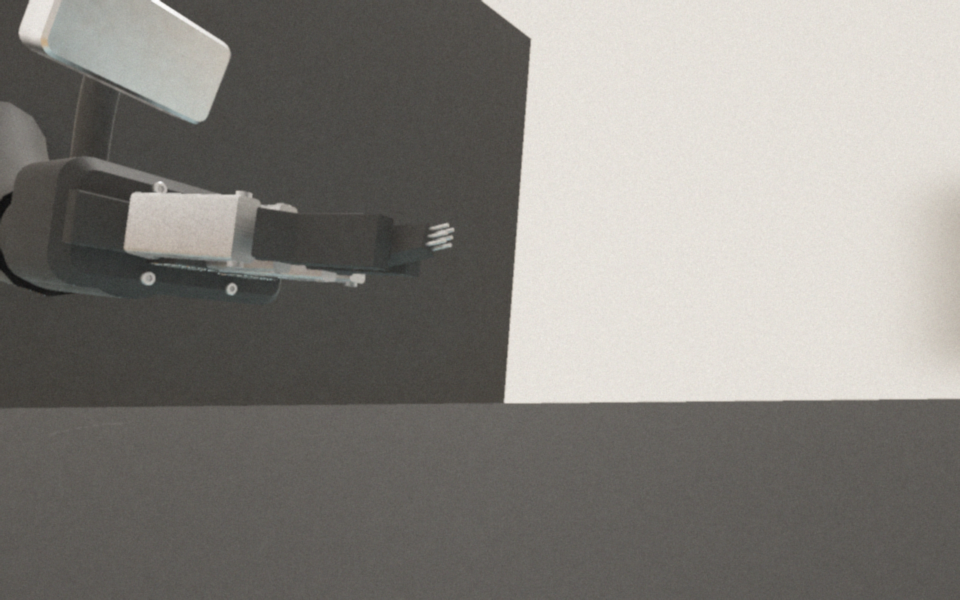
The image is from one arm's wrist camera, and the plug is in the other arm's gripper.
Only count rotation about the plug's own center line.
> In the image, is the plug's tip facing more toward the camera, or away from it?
toward

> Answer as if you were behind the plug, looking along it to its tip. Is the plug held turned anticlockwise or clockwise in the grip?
anticlockwise
